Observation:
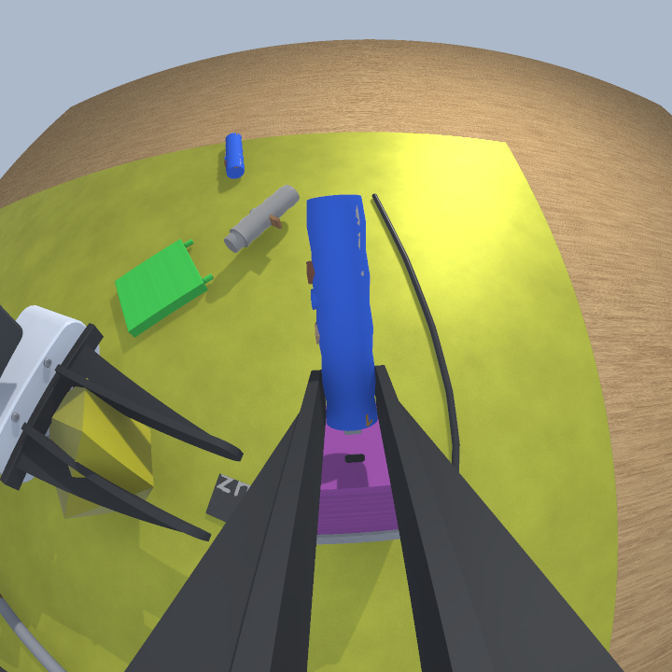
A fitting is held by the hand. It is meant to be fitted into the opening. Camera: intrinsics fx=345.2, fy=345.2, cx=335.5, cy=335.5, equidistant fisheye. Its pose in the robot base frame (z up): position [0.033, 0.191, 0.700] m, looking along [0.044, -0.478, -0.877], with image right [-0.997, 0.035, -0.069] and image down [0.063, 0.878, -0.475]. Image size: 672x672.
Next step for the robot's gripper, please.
It's lined up and straight, so push it straight in.
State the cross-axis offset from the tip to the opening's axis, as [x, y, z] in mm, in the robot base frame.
[0.0, 0.0, 0.0]
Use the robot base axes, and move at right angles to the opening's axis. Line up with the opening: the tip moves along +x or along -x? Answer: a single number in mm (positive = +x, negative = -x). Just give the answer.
0.0
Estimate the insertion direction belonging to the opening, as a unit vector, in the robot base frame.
[-0.01, 0.72, -0.69]
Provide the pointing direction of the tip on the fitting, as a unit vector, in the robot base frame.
[-0.01, 0.72, -0.69]
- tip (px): (352, 431)
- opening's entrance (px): (354, 458)
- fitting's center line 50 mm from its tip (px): (342, 292)
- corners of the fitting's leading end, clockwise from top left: (344, 429), (361, 428), (362, 434), (344, 435)
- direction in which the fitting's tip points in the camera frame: [0.08, 0.96, 0.26]
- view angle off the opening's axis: 54 degrees
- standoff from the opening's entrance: 11.9 mm
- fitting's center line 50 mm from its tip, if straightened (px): (342, 292)
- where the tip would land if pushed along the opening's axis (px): (354, 458)
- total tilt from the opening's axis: 0 degrees
